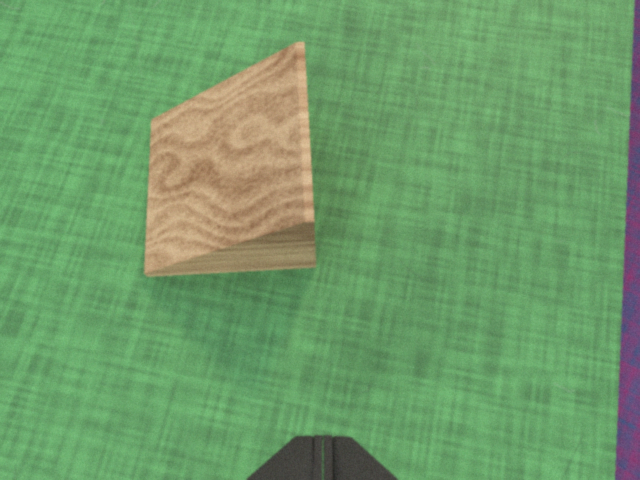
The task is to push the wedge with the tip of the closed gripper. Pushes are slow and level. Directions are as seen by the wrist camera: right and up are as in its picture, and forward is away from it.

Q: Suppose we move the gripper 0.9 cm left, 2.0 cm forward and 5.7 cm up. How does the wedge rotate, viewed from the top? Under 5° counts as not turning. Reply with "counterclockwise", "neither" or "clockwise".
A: counterclockwise

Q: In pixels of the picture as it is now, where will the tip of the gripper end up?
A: (287, 196)
